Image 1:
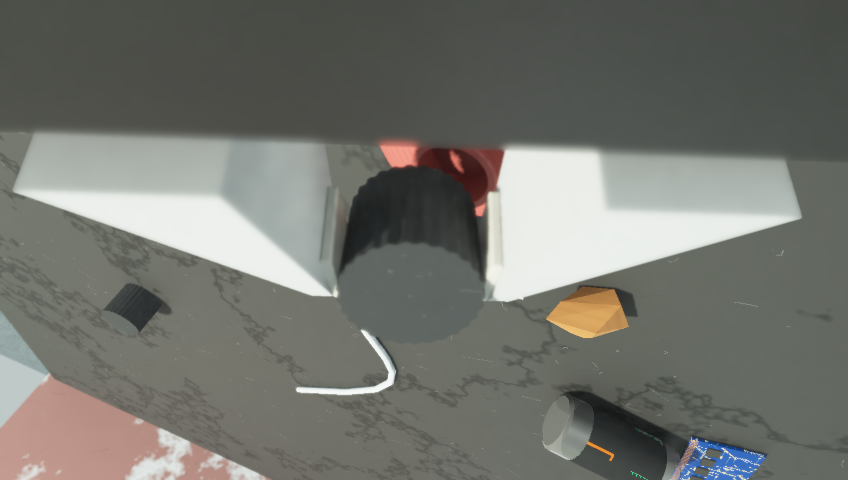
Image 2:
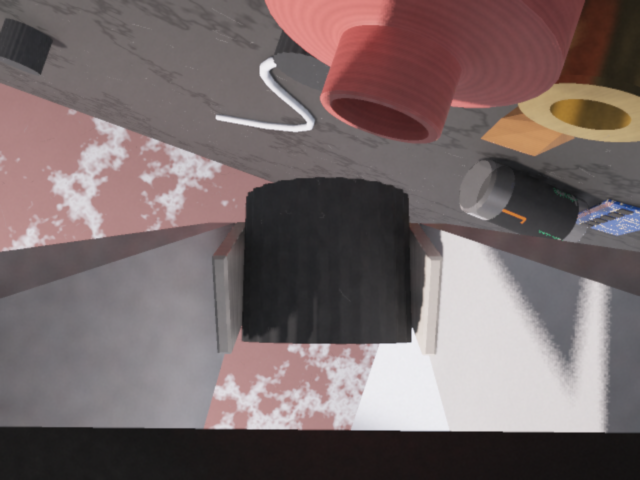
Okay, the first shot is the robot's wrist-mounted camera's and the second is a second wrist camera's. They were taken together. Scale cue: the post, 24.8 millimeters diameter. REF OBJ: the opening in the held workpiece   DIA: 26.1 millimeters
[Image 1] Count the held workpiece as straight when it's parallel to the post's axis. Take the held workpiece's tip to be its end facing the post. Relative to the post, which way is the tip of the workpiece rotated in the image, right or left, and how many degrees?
Left, 15 degrees

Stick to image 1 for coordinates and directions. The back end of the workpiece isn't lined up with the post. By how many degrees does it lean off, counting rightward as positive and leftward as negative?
+15°

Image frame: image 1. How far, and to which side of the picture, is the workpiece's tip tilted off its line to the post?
15° to the left

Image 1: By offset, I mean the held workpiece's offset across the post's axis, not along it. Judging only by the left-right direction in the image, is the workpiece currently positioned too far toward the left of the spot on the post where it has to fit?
Yes

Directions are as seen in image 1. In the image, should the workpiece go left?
No

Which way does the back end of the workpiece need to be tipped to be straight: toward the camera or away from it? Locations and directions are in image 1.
The back end needs to be tipped away from the camera.

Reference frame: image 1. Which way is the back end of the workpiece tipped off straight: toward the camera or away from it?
The back end is tipped toward the camera.

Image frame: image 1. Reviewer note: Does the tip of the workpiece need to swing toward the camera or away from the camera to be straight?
The tip needs to swing 13° toward the camera.
